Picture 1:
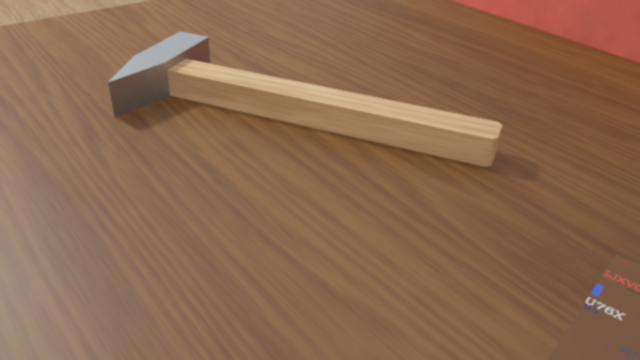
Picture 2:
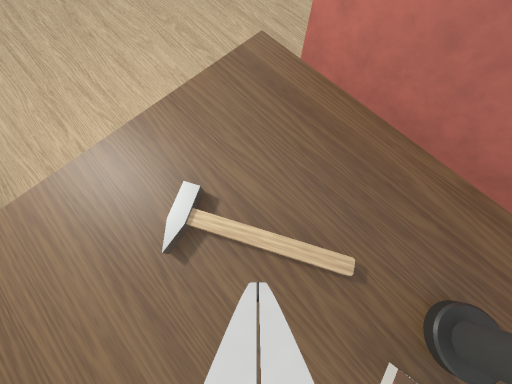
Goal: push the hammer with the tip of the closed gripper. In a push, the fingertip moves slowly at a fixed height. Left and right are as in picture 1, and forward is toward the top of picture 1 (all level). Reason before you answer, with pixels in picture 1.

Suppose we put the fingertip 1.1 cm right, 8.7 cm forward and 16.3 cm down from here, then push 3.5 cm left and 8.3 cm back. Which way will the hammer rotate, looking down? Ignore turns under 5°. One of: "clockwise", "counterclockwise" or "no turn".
Center of mass: (184, 72)
Path: (310, 82) to (256, 133)
Looking along the push, its line passes 9.2 cm left of the center of mass.
Pushing on the left turns it clockwise.
Answer: clockwise
